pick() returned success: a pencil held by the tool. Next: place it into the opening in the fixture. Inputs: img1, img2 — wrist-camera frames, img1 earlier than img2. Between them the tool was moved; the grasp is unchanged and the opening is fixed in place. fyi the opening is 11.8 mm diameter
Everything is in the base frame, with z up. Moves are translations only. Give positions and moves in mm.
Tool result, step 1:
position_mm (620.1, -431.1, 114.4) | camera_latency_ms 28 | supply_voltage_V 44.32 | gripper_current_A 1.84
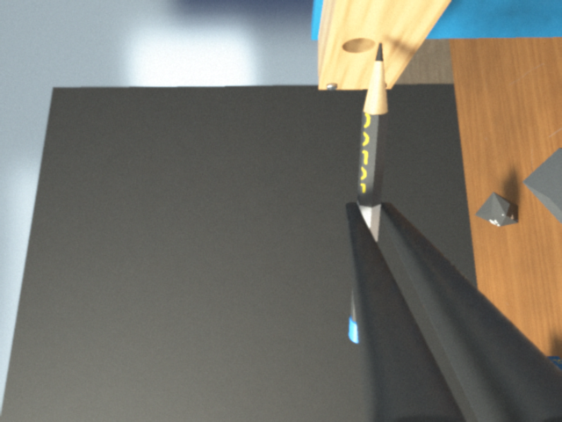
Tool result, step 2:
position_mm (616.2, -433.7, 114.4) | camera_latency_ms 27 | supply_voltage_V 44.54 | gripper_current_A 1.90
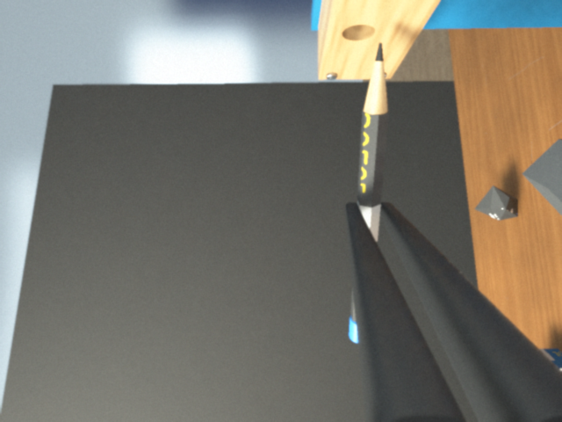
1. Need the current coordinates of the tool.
(616.2, -433.7, 114.4)
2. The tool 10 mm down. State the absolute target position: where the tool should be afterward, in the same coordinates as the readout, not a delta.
(616.2, -433.7, 104.4)
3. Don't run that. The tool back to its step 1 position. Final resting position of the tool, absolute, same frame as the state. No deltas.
(620.1, -431.1, 114.4)
